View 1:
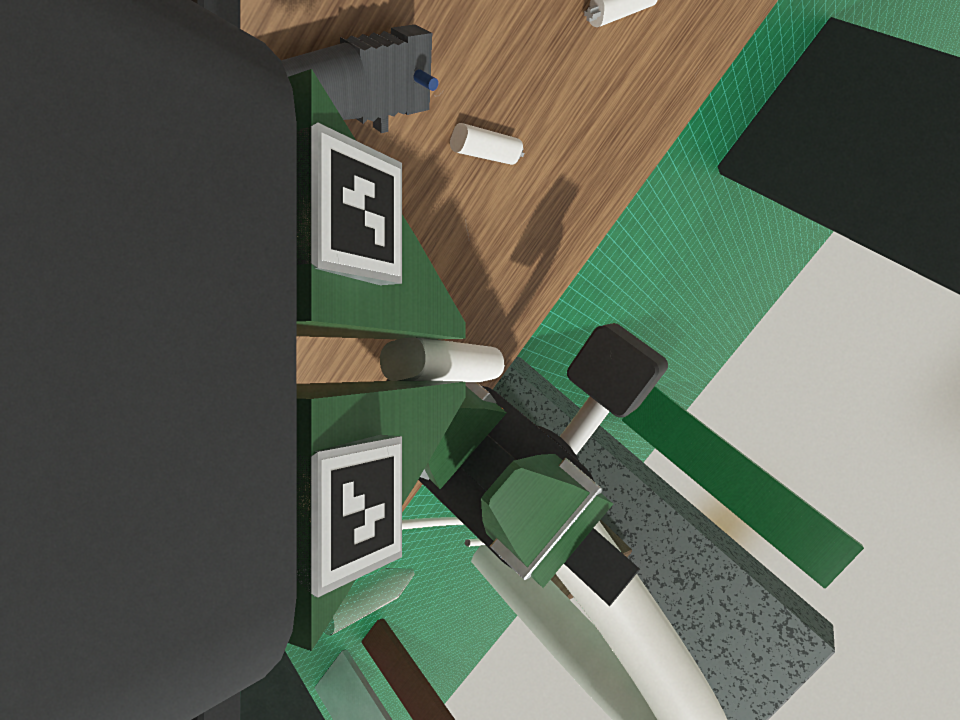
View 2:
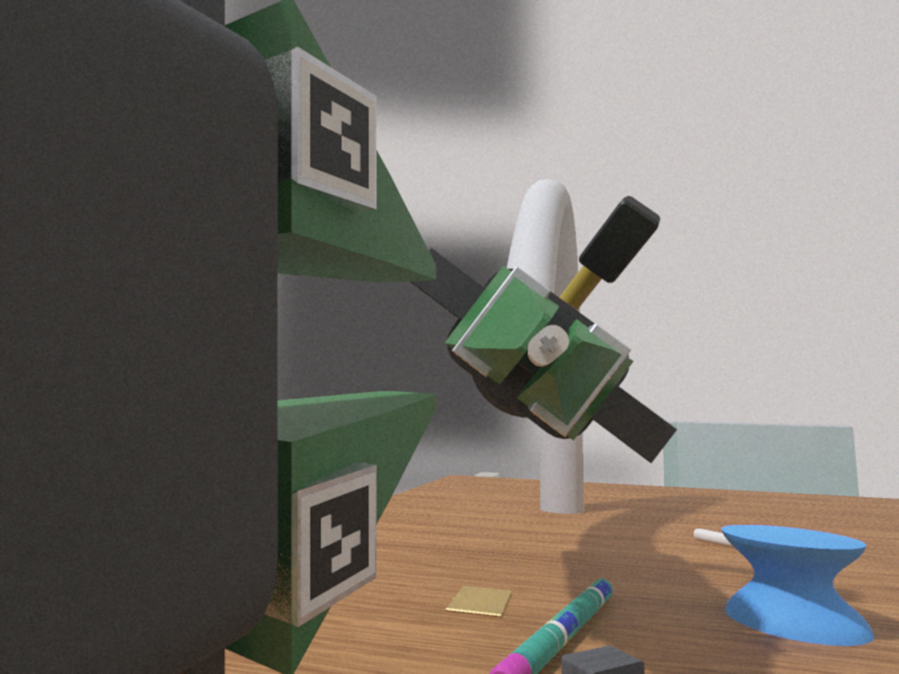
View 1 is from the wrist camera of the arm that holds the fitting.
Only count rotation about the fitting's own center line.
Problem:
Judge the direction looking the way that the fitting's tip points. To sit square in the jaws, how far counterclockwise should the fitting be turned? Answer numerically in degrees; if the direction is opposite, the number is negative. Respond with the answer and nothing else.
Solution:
-11.9

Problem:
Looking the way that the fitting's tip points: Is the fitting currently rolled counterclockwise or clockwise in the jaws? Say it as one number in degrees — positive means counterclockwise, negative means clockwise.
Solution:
11.9
